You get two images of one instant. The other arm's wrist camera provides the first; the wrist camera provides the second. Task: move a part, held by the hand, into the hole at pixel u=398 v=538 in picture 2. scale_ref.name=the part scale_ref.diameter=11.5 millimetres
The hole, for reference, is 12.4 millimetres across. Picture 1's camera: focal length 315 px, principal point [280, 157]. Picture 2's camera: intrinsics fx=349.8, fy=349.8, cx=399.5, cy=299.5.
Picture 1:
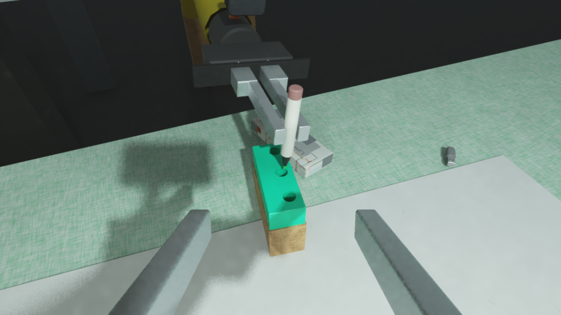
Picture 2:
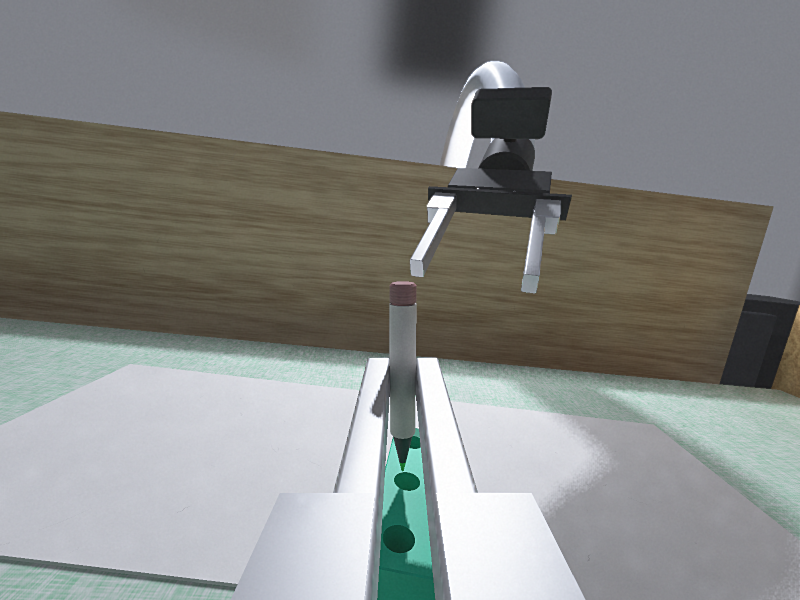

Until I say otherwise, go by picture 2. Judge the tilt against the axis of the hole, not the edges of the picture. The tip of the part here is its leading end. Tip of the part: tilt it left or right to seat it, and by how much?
Left by 6°
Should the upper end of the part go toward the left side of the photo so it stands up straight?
No
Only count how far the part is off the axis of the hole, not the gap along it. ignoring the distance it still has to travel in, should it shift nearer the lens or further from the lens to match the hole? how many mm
nearer the lens, 32 mm
